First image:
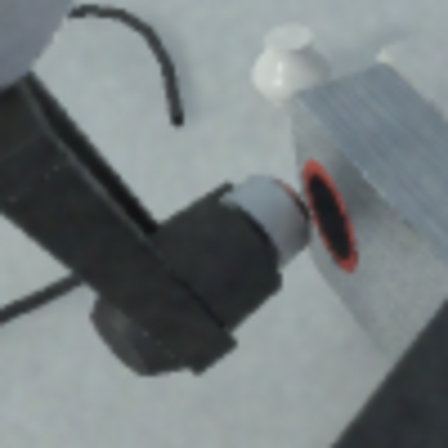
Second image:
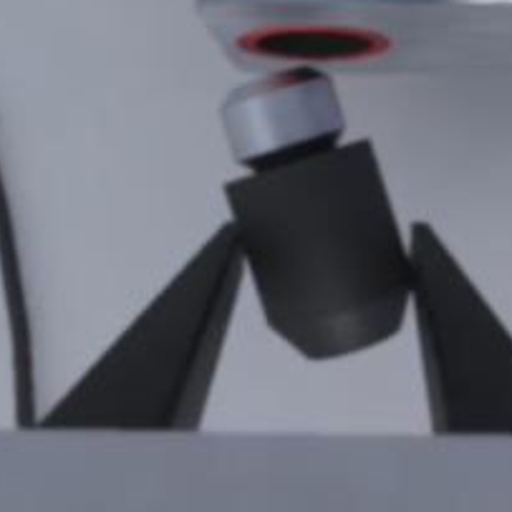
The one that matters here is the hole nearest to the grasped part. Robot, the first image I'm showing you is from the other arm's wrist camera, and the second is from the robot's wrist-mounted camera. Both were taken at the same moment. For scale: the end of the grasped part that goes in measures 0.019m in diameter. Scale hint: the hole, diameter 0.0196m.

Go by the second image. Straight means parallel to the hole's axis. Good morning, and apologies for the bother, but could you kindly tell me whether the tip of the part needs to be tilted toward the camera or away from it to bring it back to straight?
Away
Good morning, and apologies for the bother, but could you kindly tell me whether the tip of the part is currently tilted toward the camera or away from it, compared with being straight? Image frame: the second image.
Toward
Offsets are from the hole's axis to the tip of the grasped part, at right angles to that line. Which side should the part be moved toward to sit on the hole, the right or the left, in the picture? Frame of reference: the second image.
right
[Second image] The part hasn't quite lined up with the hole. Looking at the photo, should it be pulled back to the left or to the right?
It should be pulled back to the right.
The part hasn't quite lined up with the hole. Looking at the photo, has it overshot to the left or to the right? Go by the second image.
It has overshot to the left.
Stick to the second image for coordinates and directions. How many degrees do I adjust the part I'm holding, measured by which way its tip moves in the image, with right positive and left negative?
18°
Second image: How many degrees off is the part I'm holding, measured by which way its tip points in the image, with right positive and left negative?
-18°
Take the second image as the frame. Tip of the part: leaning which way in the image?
Left
